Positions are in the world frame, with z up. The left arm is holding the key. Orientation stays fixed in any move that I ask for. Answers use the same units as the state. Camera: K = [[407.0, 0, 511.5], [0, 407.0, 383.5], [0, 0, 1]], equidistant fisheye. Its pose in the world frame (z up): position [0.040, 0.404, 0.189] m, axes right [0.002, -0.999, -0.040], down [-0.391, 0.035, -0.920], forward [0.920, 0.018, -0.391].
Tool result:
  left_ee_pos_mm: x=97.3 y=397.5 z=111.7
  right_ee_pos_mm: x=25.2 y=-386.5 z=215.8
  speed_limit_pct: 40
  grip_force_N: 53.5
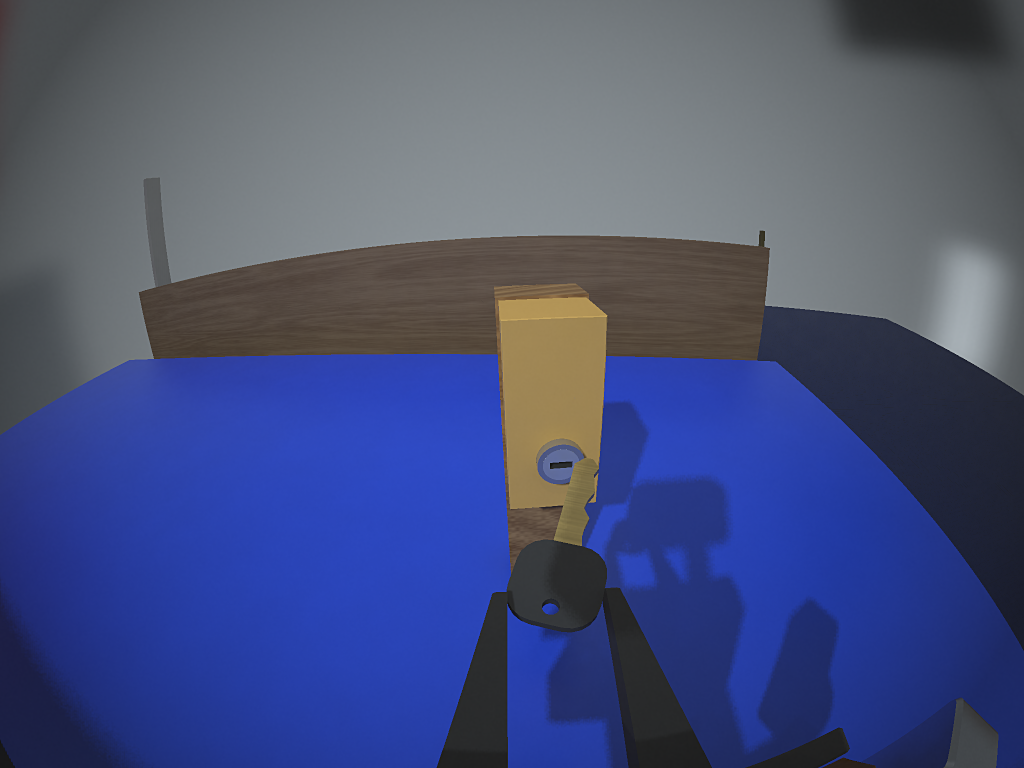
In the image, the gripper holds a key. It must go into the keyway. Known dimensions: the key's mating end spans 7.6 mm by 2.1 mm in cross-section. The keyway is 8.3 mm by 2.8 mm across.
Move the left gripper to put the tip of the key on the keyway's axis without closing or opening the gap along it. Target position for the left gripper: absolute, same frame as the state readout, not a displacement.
x=97.1 y=401.6 z=93.8
